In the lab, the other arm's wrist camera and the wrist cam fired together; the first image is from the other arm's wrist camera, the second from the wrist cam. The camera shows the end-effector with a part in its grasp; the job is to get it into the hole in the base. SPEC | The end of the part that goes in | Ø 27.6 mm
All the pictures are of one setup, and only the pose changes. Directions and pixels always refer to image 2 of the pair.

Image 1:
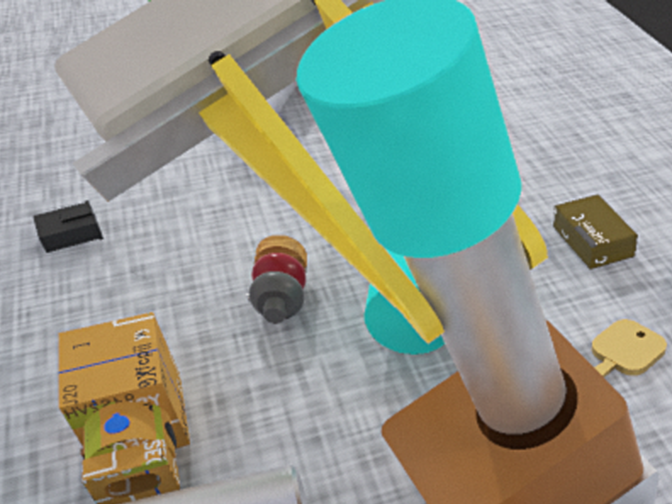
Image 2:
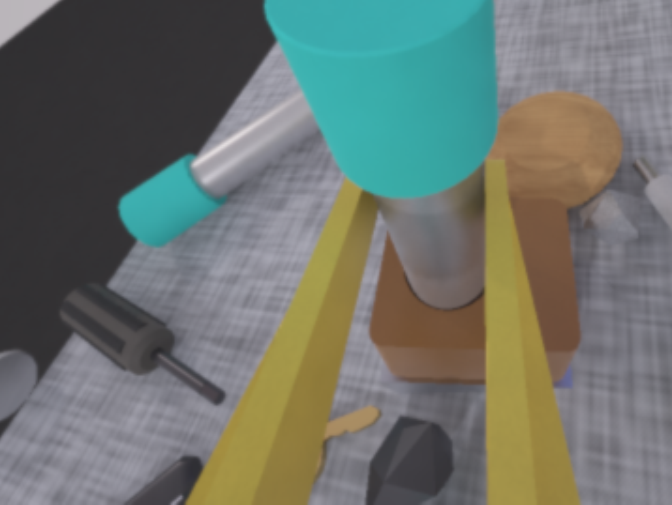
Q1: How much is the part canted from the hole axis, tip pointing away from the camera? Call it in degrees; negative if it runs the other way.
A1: 0
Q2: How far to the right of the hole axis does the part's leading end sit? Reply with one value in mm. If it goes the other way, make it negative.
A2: -0.5
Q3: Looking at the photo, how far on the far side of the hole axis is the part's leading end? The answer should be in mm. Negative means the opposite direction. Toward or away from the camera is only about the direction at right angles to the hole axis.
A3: -2.2
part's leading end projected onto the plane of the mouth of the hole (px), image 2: [449, 265]
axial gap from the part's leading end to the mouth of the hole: 0.8 mm

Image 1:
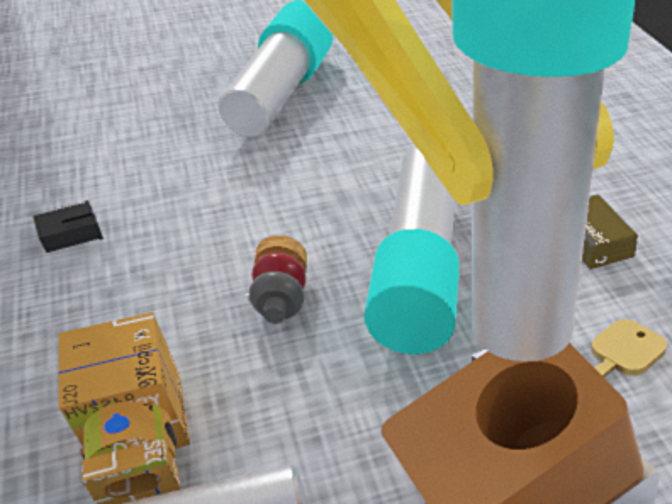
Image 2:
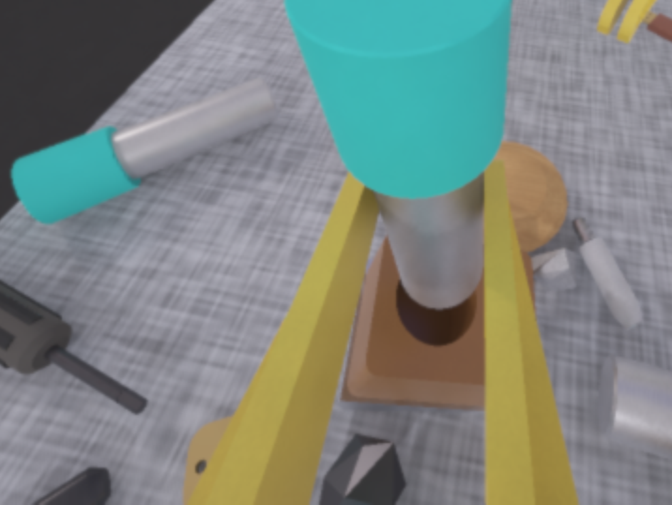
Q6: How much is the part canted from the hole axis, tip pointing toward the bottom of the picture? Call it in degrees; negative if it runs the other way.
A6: 0
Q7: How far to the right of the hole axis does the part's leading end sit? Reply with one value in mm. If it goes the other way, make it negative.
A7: -7.4
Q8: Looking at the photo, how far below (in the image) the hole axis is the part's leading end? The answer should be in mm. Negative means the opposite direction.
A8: -0.5
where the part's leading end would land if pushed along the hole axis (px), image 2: [418, 293]
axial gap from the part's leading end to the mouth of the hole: 29.6 mm

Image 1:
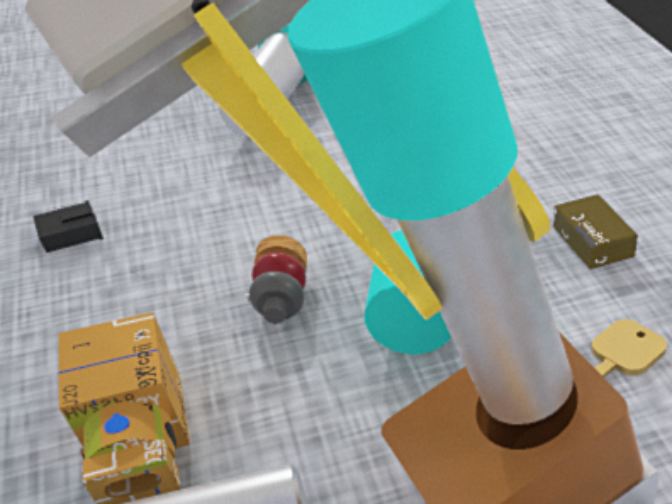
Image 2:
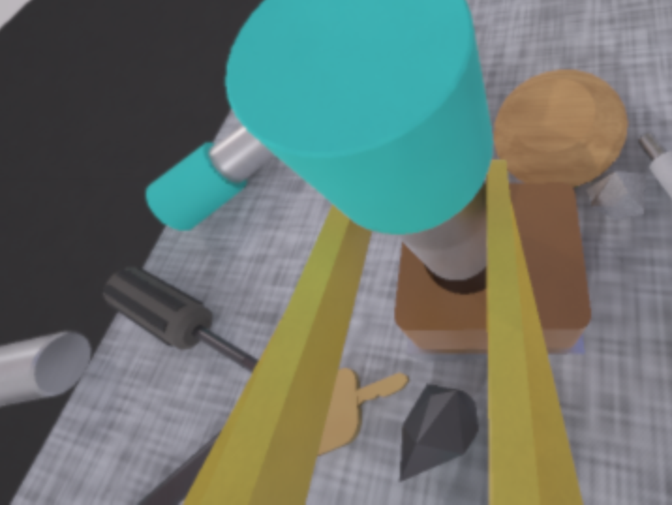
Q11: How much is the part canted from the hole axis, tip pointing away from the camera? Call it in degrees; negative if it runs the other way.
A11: 4
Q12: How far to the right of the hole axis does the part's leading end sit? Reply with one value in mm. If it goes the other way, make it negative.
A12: -1.9
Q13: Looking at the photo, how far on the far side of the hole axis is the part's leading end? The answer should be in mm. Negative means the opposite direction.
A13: 1.3
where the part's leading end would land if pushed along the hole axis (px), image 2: [459, 243]
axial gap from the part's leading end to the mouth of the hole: 6.4 mm
